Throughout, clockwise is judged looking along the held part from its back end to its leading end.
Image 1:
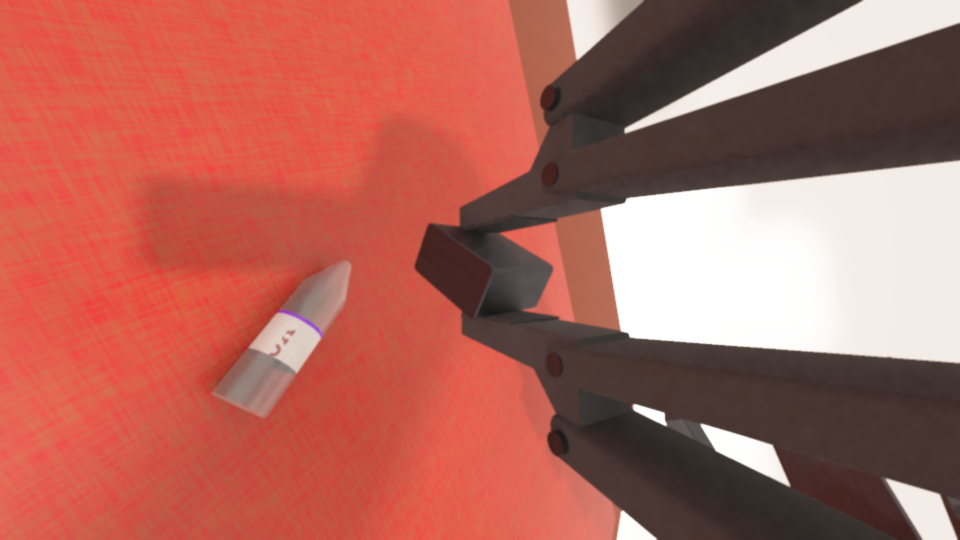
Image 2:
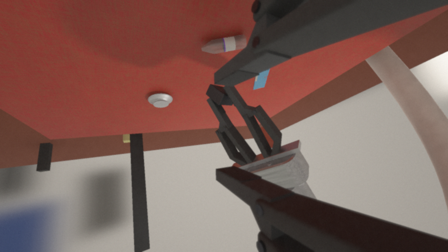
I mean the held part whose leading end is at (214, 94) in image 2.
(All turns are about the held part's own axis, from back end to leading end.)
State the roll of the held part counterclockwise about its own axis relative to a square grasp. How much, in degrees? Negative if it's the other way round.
-29
